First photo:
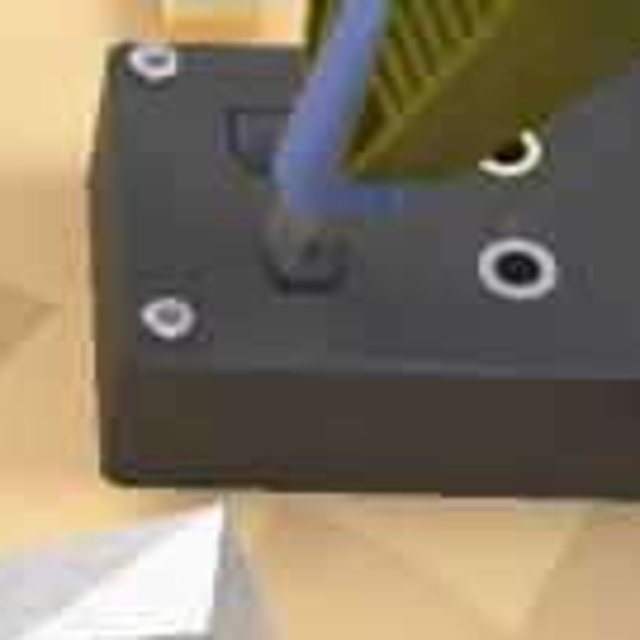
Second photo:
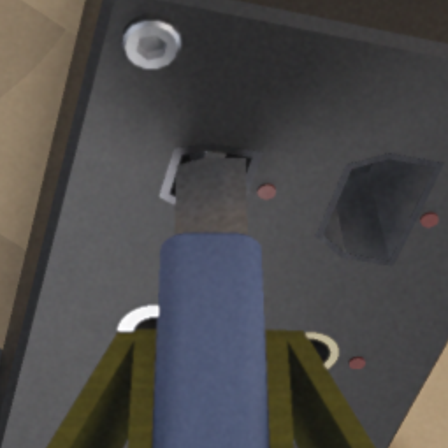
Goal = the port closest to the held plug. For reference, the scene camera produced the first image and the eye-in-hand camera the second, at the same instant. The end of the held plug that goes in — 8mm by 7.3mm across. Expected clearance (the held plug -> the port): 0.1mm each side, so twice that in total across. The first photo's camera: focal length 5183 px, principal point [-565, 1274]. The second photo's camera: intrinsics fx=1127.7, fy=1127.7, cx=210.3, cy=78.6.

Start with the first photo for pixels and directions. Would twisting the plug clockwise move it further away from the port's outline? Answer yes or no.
No
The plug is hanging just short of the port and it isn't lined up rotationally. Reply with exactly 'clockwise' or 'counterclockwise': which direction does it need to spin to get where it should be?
clockwise
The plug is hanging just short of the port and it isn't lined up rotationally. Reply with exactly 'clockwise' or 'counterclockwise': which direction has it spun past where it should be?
counterclockwise
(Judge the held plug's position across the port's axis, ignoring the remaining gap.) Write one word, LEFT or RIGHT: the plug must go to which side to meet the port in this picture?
RIGHT
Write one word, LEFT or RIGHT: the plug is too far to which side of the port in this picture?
LEFT
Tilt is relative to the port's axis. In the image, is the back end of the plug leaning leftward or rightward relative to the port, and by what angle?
Rightward, 9.8°
